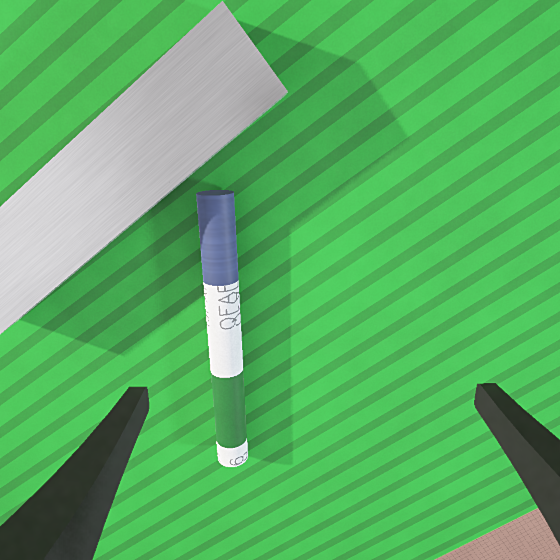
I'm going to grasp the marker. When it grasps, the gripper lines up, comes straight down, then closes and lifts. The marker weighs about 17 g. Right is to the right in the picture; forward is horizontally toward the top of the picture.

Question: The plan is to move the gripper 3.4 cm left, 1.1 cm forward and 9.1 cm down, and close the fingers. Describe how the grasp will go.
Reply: It's held firmly, and lifts cleanly.

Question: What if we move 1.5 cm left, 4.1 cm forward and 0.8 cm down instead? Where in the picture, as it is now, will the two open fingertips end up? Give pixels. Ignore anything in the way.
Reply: (86, 248) and (429, 246)

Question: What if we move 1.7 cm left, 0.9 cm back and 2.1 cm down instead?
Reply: (116, 382) and (394, 379)

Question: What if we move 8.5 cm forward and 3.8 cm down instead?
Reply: (154, 77) and (463, 76)

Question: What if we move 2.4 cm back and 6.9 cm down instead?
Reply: (194, 352) and (403, 350)

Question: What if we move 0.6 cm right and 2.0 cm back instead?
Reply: (175, 453) and (485, 449)

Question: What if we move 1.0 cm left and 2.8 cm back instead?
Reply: (123, 474) and (428, 471)

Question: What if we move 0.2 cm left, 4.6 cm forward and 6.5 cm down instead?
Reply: (176, 194) and (417, 193)

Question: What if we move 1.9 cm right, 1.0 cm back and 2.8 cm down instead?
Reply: (227, 373) and (491, 371)
